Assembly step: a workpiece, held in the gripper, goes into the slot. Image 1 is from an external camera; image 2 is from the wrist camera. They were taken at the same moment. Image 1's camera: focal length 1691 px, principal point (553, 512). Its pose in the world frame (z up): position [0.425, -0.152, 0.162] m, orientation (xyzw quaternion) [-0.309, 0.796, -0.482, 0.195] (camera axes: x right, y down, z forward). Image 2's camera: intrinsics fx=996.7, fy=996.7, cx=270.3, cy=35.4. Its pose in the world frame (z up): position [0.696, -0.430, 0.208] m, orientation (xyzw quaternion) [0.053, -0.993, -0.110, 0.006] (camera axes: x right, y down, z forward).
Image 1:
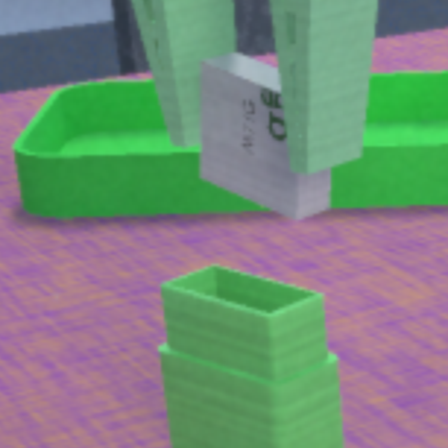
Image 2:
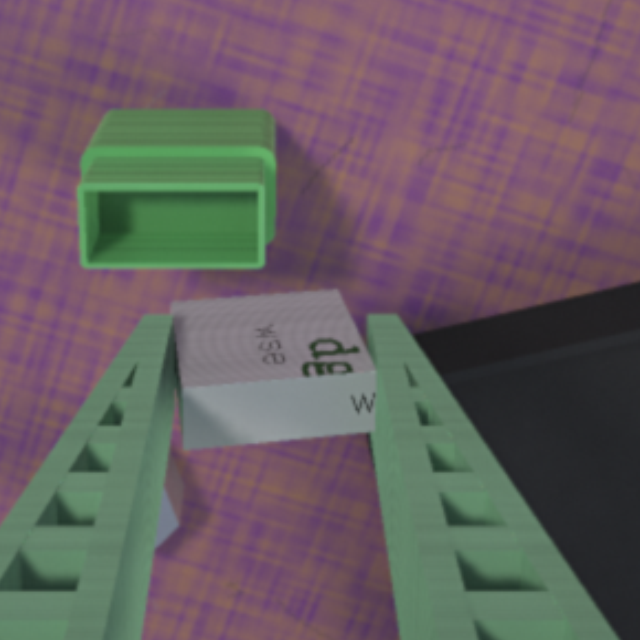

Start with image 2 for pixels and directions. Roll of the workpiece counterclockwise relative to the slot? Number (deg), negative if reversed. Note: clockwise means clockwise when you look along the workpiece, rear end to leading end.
0

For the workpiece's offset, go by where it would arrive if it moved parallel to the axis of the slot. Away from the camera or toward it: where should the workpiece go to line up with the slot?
Toward it

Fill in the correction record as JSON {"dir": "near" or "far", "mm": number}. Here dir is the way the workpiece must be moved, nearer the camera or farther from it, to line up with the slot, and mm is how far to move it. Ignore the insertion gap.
{"dir": "near", "mm": 3}

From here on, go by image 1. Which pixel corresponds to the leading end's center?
(264, 193)

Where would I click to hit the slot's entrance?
(240, 288)

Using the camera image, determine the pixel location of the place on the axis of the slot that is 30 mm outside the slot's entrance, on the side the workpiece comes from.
(226, 149)

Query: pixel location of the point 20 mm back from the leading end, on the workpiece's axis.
(266, 95)

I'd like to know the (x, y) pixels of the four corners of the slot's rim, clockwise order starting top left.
(165, 283), (214, 266), (317, 294), (269, 313)

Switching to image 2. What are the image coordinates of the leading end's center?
(255, 322)

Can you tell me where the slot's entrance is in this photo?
(171, 227)

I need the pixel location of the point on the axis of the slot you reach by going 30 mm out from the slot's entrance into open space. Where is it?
(152, 308)

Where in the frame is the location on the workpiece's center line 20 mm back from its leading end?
(276, 394)

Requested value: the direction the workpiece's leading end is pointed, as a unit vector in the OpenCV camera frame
[-0.16, -0.22, 0.96]

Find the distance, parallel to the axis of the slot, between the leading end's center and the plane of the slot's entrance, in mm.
25 mm

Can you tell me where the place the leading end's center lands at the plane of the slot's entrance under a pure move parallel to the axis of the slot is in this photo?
(257, 254)

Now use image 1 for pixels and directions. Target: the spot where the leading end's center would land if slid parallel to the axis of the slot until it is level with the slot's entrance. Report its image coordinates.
(275, 310)

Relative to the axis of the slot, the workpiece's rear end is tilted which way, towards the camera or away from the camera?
Towards

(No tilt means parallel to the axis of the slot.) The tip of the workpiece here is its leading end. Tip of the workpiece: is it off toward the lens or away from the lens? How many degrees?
Away from the lens, 7°
